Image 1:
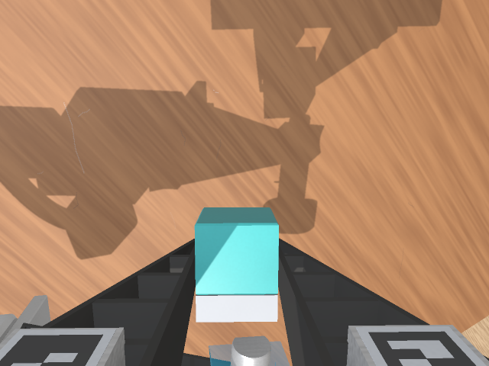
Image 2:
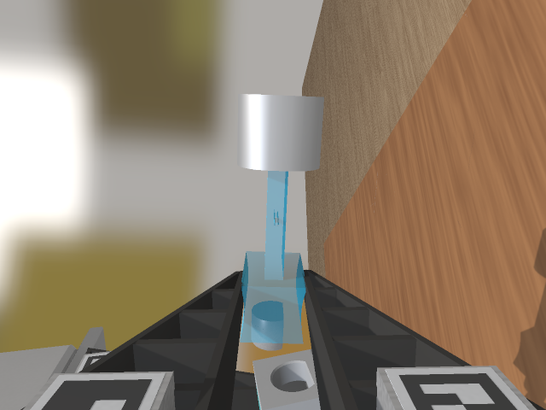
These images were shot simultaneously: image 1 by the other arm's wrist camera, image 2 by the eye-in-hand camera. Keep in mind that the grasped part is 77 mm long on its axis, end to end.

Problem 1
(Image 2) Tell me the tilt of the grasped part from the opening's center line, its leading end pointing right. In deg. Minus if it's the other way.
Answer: -9

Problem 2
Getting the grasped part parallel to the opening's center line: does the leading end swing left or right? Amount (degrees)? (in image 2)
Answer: Right, 9°

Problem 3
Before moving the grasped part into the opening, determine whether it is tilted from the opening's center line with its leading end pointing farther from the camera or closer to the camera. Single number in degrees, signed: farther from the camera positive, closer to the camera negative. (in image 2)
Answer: 3

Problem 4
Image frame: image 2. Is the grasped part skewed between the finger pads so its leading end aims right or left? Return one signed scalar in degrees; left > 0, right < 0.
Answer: 3

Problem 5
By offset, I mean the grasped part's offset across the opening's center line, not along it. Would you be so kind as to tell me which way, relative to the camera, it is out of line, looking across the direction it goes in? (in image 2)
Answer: Away from the camera

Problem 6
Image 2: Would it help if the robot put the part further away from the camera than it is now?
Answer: No

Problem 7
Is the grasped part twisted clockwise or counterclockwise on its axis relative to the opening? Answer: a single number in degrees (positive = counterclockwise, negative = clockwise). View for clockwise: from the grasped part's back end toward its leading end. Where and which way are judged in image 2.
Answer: -9

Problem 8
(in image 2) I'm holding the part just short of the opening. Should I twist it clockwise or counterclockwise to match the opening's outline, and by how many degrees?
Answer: Counterclockwise, 9 degrees.
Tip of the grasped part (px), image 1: (251, 344)
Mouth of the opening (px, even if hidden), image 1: (236, 303)
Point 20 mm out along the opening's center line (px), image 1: (236, 357)
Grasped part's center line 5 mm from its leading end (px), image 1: (250, 356)
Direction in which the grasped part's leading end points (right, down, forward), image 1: [0.07, -0.96, -0.27]
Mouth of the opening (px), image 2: (294, 375)
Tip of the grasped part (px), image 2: (270, 339)
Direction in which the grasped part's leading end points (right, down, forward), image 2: [-0.04, 0.97, 0.26]
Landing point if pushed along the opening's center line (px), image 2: (274, 369)
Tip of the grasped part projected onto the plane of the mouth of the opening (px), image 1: (251, 311)
